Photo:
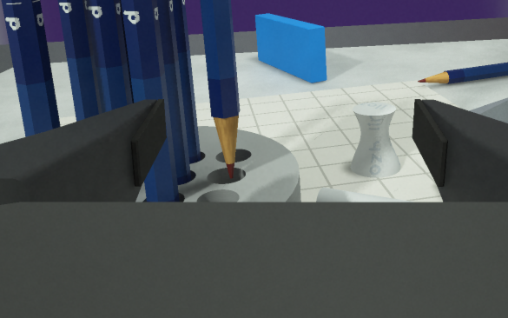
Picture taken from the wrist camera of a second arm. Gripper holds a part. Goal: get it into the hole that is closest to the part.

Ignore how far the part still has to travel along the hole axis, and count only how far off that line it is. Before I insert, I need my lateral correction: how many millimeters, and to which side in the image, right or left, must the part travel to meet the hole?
1.8 mm, left
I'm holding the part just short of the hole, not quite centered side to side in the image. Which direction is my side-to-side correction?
Leftward.
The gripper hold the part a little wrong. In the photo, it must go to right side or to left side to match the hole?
Left side
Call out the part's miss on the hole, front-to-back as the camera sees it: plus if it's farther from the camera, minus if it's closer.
-2.9 mm
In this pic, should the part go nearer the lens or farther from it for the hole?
Farther
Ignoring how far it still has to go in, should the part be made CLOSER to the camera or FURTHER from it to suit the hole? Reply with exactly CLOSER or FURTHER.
FURTHER
